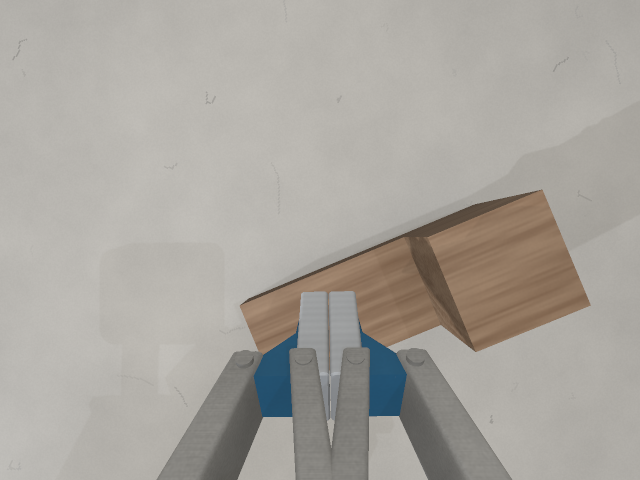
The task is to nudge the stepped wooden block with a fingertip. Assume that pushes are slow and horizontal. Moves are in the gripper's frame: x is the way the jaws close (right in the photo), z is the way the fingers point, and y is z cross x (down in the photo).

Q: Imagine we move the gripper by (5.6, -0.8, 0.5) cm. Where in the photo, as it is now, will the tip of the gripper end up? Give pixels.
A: (498, 283)

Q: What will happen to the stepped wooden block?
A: It slides along with almost no turn.
